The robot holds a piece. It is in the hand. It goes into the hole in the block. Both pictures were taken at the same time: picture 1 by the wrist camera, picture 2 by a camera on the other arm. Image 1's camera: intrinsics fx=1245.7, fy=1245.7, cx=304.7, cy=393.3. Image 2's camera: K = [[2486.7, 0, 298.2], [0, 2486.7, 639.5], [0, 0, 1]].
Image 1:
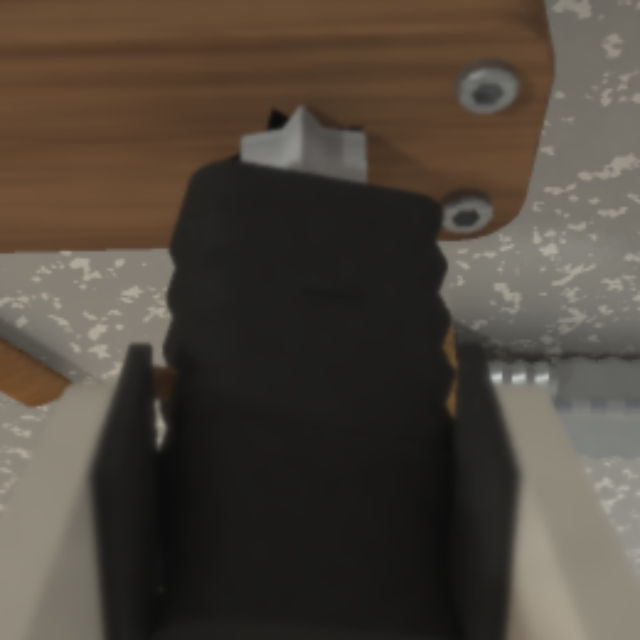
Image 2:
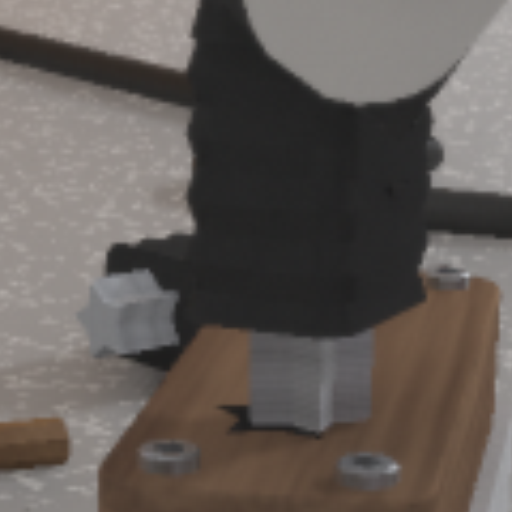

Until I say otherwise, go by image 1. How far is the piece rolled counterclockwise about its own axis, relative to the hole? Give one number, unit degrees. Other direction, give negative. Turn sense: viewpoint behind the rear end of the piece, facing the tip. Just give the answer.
-16
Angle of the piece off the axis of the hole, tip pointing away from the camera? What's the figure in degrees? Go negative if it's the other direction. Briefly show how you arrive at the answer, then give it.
If it were straight, the piece would be seen about 48° from end-on
It's seen about 49° from end-on
Its rear end leans 49 - 48 = 1° farther from the camera, so its tip points closer to the camera
Answer: -1
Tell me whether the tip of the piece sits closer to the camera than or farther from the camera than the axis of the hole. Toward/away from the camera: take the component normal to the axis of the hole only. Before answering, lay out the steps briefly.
Image 1: tip at (304, 147), hole at (298, 159)
Image 2: tip at (306, 417), hole at (284, 417)
Let g be the gap along the axis, d the offset away from image 1's camera, and s the offset to the right in image 1
s ≈ 0.5 mm
In image 1 it looks -1.0 mm out along the axis: 0.75 g + 0.66 d = -1.0
In image 2 it looks 1.8 mm across the axis (right is positive): -0.99 d - 0.12 s = 1.8
Solving: g = 0.3 mm, d = -1.9 mm
Answer: Closer
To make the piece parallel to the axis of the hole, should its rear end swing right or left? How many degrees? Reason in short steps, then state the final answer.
Tip at (304, 147)
30 mm back along its center line: (304, 472)
If it were straight, that would be at (318, 470)
The difference has a component of 14.4 px left
At about 14.18 px/mm, that's 14.4 / 14.18 = 1.0 mm
Its rear end leans asin(1.0 / 30) = 2° that way, so its tip points right
Answer: 2° right
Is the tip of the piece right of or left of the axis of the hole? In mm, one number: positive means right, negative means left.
0.5
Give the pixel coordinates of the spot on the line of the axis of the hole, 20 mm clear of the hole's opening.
(306, 361)
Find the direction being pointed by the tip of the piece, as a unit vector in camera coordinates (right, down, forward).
[0.00, -0.87, 0.50]
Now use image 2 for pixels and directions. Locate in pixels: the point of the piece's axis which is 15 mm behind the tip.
(310, 234)
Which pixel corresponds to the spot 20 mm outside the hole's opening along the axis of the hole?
(290, 174)
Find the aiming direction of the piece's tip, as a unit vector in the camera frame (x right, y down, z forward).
[-0.02, 0.94, 0.34]
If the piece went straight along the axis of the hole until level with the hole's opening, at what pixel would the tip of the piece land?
(305, 420)
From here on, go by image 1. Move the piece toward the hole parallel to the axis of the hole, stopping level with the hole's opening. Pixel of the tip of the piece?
(304, 144)
